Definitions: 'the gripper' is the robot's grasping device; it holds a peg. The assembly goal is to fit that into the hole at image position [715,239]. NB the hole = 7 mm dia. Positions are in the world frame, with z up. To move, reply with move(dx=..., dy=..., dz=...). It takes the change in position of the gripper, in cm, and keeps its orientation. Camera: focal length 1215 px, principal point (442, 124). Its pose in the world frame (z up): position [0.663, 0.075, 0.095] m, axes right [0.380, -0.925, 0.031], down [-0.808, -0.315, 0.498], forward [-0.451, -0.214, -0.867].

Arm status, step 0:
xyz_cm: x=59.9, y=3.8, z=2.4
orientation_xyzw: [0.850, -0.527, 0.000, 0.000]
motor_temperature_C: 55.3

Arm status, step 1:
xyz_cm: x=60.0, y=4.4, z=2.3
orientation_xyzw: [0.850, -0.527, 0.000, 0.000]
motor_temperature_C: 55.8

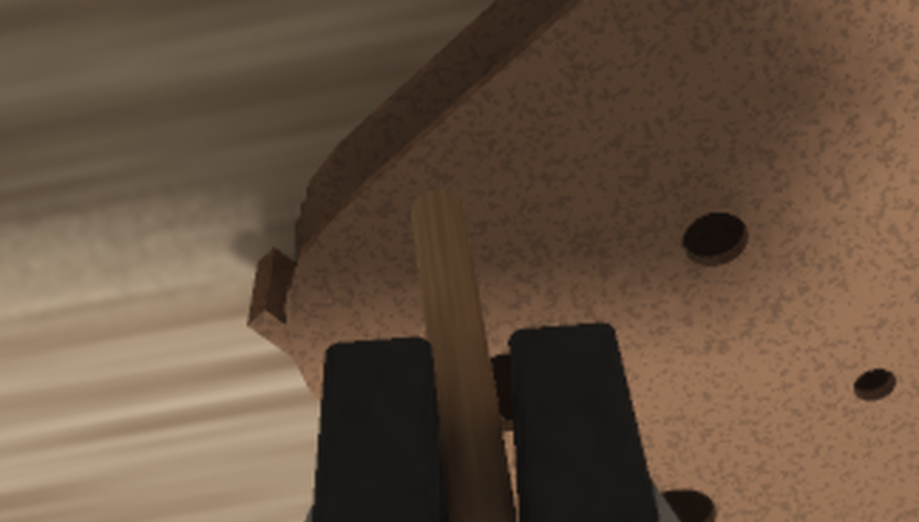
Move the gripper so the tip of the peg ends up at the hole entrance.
move(dx=0.2, dy=-3.1, dz=-0.7)

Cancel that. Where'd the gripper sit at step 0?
x=59.9, y=3.8, z=2.4
